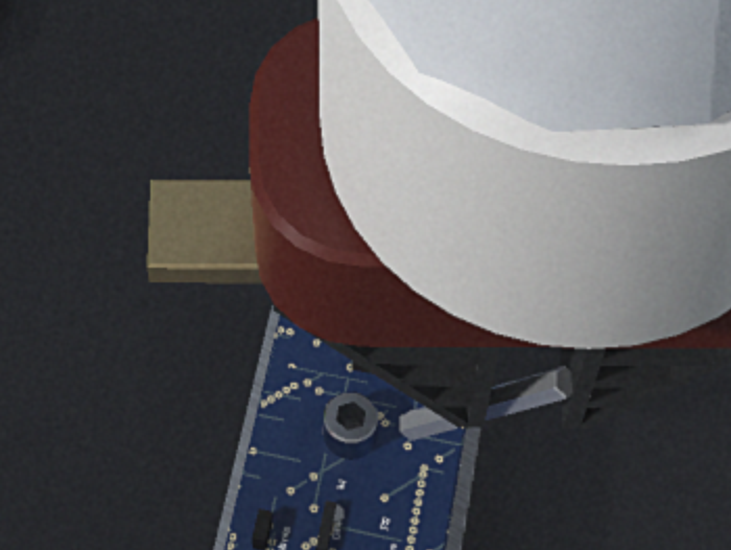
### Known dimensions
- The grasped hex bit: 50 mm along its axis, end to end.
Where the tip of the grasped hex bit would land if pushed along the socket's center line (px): (408,445)
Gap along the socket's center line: 0.008 m
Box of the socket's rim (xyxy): [335, 402, 365, 430]
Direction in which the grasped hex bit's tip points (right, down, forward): [-0.43, 0.37, 0.82]
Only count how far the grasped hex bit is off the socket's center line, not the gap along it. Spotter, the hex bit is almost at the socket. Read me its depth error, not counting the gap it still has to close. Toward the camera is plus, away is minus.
+5 mm
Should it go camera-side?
No.
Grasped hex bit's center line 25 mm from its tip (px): (483,405)
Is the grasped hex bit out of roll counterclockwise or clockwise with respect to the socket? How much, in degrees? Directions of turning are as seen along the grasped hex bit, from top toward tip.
12° counterclockwise
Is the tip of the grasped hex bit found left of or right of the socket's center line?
Right
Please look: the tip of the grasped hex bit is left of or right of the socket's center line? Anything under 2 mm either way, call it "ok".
Right
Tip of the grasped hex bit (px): (410,426)
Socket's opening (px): (350,416)
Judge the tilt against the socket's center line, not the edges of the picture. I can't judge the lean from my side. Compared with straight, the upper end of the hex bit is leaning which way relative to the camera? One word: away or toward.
toward
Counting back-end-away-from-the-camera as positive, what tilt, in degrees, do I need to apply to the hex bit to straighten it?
13 degrees
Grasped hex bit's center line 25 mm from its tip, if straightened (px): (415,362)
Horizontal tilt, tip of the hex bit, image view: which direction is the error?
Left
